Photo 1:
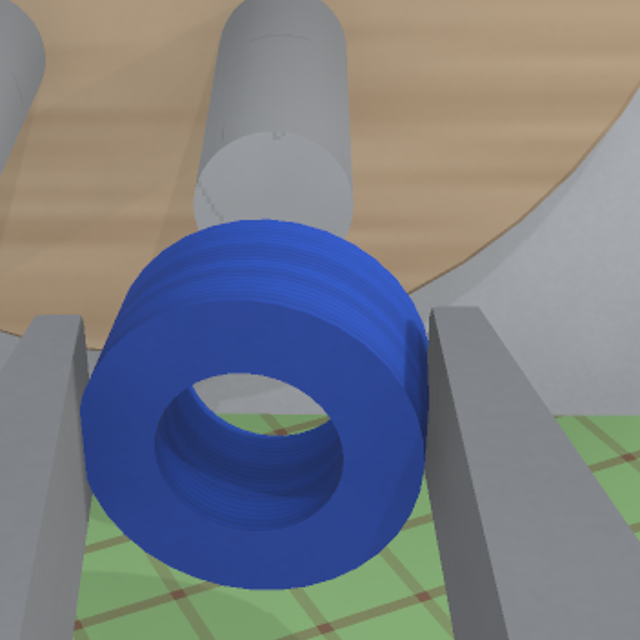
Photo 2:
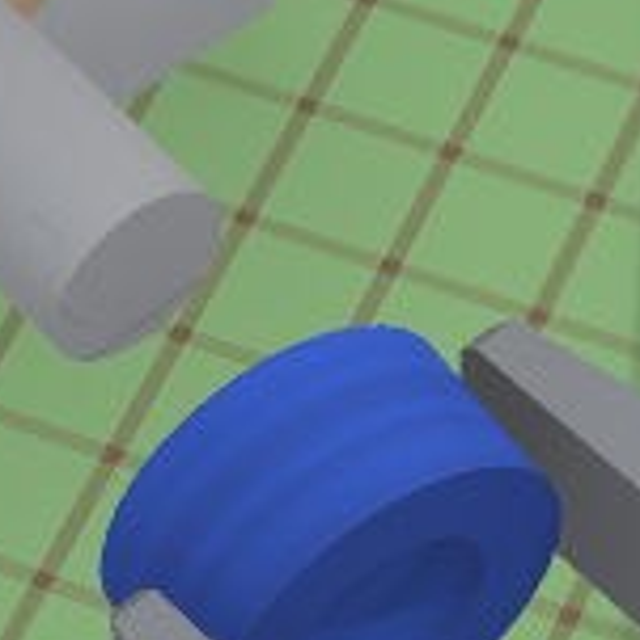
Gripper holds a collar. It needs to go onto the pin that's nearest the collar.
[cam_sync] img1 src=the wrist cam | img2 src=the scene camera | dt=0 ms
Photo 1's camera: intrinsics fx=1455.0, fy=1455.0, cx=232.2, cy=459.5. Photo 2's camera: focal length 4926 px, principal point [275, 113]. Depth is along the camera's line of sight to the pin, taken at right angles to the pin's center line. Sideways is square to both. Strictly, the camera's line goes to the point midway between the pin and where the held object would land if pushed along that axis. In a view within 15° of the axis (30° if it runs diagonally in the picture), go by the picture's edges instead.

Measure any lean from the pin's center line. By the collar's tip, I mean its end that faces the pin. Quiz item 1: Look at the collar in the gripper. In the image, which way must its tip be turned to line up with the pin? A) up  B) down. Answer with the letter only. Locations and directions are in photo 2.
B
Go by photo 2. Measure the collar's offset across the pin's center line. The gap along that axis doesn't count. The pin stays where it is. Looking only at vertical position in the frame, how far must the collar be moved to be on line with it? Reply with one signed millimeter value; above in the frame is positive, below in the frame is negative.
+2.9 mm
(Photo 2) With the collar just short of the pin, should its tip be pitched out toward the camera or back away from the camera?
Out toward the camera
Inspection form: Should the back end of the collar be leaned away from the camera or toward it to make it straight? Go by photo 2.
The back end should be leaned 2° away from the camera.
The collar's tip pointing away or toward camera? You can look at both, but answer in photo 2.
away
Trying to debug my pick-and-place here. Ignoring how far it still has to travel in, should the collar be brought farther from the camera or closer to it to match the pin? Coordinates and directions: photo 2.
Closer
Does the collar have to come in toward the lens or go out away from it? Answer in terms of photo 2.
in
